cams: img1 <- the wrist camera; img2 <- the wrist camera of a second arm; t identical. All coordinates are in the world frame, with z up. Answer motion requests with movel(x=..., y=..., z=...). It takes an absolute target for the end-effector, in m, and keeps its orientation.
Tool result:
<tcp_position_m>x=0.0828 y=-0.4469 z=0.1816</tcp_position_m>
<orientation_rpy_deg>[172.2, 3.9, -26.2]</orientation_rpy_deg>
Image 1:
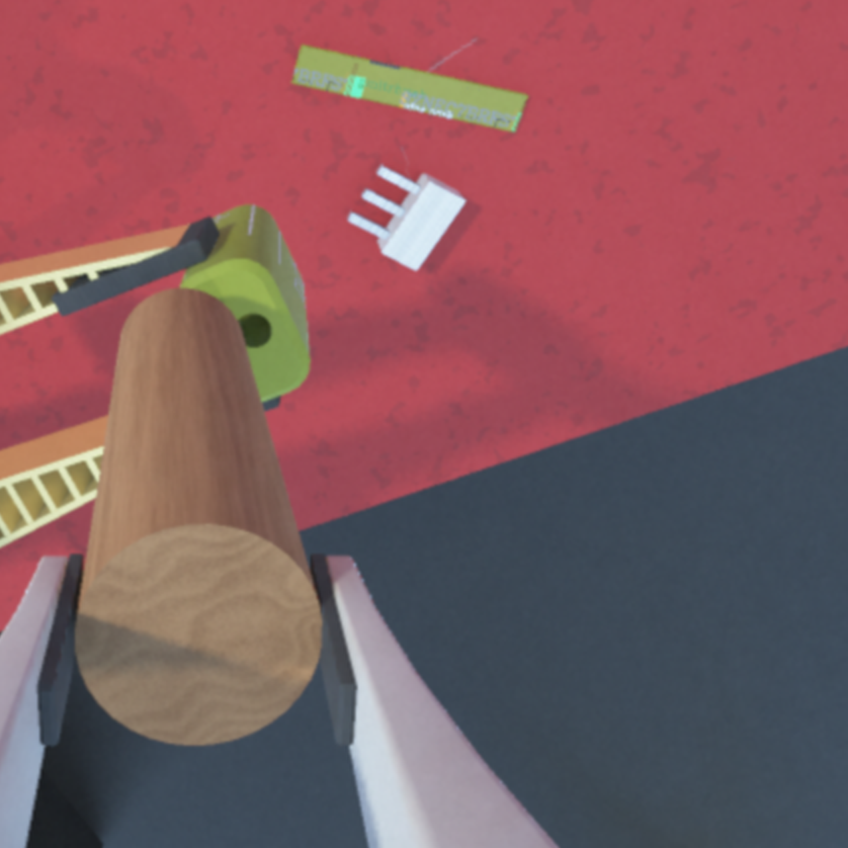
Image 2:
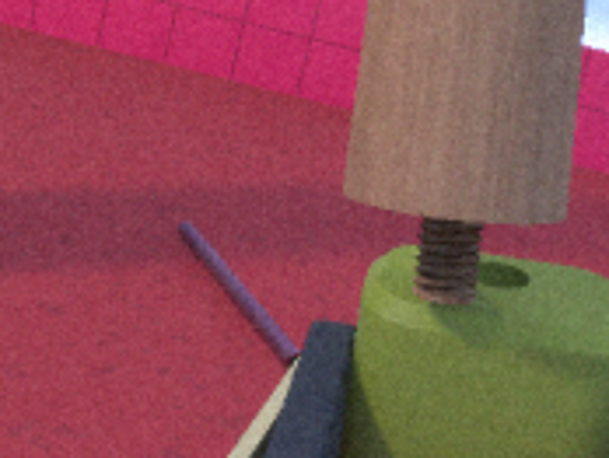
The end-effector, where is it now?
x=0.0828 y=-0.4469 z=0.1816
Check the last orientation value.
[172.2, 3.9, -26.2]
